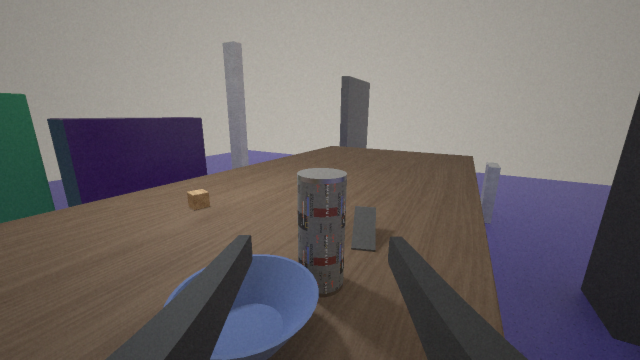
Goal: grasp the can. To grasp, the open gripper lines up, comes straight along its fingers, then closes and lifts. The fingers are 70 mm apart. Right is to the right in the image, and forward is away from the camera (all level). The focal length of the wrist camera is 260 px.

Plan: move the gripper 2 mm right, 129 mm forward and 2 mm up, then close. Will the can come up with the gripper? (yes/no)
no

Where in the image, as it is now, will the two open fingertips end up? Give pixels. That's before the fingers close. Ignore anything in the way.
(287, 180) and (357, 181)

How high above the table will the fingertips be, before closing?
131 mm
